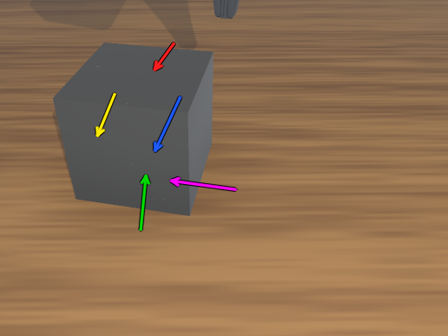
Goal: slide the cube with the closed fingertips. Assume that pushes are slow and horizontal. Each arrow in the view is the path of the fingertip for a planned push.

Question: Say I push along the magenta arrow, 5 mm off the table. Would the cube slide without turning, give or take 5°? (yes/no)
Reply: no

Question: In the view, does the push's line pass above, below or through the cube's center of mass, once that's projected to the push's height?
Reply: Below it

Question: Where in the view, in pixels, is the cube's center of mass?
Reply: [144, 125]

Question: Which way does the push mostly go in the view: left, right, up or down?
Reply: left
